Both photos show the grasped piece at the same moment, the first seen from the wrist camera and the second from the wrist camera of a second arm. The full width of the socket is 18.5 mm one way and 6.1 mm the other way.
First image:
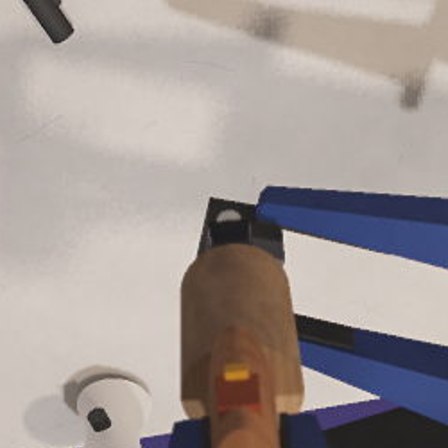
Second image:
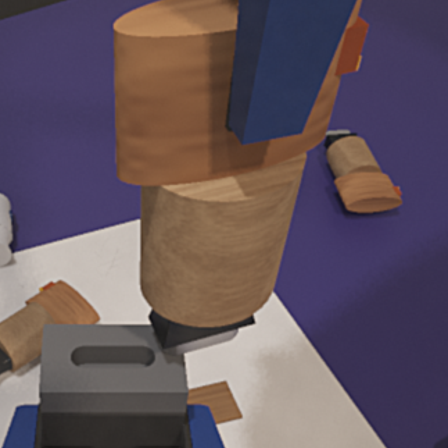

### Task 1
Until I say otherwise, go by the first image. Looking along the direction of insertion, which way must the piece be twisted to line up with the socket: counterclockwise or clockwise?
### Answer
clockwise
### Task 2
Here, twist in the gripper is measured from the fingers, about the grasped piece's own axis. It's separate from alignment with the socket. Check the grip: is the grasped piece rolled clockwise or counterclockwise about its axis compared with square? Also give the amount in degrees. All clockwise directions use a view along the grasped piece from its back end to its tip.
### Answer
3 deg counterclockwise
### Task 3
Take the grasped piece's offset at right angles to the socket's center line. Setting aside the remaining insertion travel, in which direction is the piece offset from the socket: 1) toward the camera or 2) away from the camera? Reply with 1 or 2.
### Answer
1
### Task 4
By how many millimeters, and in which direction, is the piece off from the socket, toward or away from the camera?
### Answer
19.6 mm toward the camera
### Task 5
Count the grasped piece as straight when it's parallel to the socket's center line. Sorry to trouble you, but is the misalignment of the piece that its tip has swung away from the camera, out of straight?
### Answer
No
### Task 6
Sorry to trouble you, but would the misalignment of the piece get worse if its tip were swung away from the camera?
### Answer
No
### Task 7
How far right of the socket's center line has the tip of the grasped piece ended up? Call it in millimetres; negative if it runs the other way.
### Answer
-0.3
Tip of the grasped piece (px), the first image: (231, 240)
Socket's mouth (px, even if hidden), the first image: (233, 304)
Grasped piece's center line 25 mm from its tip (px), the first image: (236, 310)
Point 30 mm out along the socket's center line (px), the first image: (234, 388)
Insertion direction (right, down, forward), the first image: [0.01, -0.63, 0.78]
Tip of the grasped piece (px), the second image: (198, 338)
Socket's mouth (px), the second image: (112, 356)
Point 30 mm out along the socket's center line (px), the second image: (115, 253)
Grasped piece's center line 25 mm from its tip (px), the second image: (209, 258)
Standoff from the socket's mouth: 0.6 mm
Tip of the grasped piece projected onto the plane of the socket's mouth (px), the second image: (198, 340)
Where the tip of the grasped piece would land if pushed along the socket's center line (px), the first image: (231, 239)
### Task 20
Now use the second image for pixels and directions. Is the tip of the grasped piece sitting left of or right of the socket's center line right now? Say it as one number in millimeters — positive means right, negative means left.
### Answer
18.3
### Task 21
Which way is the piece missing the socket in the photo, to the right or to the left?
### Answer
It's missing it to the right.
